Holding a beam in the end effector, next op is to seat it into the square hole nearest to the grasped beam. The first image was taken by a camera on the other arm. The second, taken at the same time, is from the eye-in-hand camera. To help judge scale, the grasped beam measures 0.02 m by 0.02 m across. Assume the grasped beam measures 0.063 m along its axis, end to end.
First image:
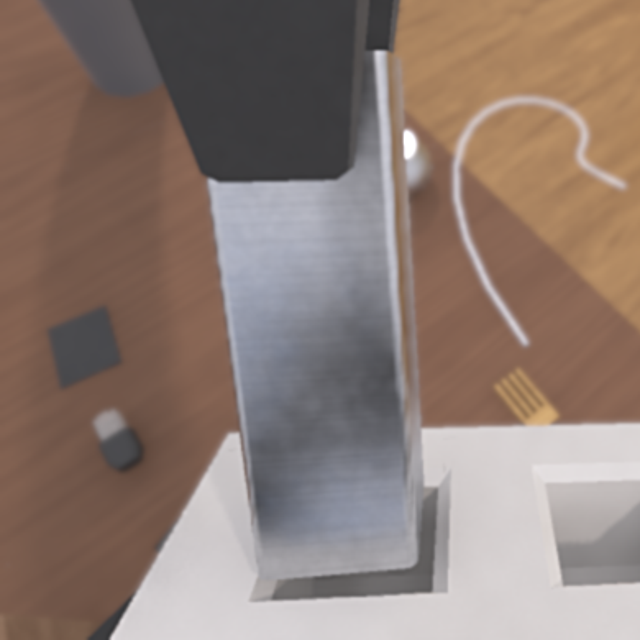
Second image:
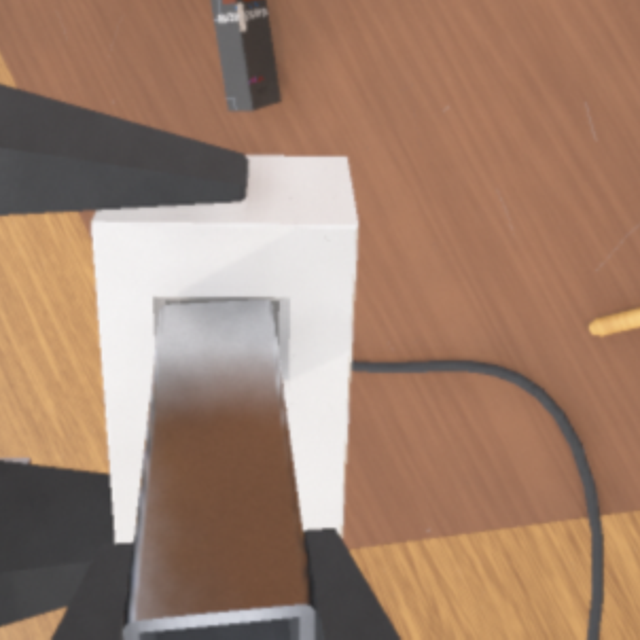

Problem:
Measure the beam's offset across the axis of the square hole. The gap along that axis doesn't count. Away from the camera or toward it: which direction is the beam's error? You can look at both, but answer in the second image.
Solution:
Toward the camera.
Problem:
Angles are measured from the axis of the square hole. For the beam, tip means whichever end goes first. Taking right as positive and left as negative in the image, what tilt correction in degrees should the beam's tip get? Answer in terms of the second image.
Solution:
5°
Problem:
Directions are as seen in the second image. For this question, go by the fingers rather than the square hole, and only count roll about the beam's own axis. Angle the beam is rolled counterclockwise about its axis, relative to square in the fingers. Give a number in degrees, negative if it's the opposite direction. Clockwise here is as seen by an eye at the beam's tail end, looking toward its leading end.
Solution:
1
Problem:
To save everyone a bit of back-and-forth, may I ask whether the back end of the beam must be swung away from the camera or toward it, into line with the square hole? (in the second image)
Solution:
Away
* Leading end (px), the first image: (349, 522)
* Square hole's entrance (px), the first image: (363, 525)
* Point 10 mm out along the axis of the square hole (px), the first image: (360, 467)
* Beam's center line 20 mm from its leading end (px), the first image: (338, 391)
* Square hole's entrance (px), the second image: (222, 354)
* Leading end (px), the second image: (217, 351)
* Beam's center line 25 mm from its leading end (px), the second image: (219, 445)
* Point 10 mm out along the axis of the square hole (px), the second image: (217, 390)
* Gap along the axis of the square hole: 1.4 mm
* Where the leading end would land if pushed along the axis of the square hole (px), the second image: (218, 346)
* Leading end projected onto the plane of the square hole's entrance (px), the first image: (350, 529)
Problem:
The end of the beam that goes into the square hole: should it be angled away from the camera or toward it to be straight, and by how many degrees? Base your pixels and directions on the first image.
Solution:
Away from the camera, 5°
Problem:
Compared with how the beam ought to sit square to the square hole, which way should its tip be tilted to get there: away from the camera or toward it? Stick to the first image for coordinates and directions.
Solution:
Away from the camera
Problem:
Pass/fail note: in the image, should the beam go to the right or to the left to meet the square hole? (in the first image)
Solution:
To the right
